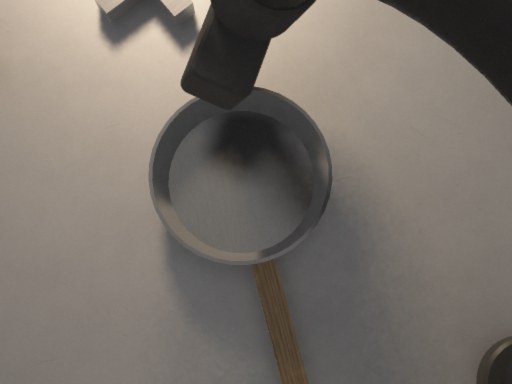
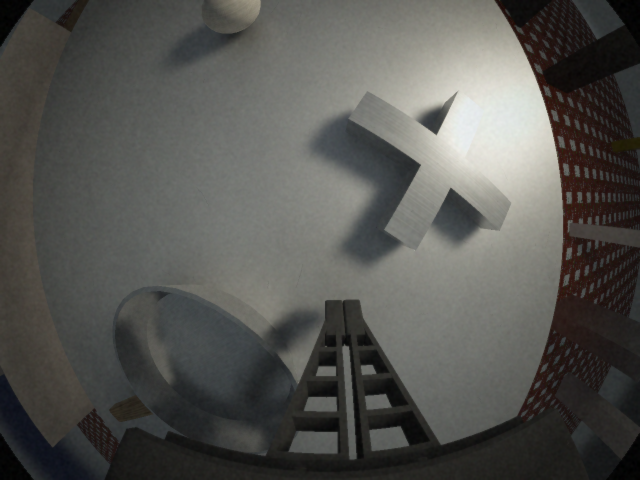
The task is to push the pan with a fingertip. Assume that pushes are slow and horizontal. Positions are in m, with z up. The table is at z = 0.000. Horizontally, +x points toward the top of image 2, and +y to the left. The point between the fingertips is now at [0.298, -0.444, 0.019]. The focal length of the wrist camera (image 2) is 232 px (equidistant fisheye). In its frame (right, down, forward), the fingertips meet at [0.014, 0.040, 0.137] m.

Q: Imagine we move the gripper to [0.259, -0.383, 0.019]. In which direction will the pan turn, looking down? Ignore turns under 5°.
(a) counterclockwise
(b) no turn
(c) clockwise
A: b
